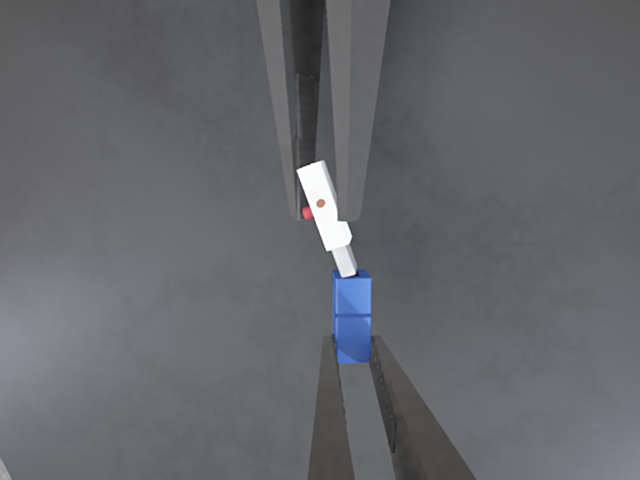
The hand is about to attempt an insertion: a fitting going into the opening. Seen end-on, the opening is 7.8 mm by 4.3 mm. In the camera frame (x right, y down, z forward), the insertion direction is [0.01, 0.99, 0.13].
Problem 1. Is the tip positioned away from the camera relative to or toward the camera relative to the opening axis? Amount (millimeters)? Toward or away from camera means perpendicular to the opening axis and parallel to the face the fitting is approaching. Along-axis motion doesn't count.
toward, 2.8 mm

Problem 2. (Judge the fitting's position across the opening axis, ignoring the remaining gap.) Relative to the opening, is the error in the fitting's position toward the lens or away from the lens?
Toward the lens

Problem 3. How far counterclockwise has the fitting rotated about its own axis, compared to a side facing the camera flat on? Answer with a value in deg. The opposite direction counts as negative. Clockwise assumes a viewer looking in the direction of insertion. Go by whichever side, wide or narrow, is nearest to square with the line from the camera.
-10

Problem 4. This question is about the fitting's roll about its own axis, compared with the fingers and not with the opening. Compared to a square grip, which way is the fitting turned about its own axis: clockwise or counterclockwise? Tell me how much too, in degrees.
counterclockwise, 22°

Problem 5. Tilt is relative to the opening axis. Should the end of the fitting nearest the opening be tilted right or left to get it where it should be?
left

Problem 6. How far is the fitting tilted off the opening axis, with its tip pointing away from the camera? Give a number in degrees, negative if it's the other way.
3

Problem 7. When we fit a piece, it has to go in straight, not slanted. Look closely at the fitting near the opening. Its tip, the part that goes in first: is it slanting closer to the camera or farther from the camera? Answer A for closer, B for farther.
B
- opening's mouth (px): [351, 273]
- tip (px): [350, 272]
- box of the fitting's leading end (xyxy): [342, 266, 357, 278]
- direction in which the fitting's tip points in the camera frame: [0.35, 0.93, 0.16]
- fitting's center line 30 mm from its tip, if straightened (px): [350, 162]
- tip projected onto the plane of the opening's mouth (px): [350, 275]
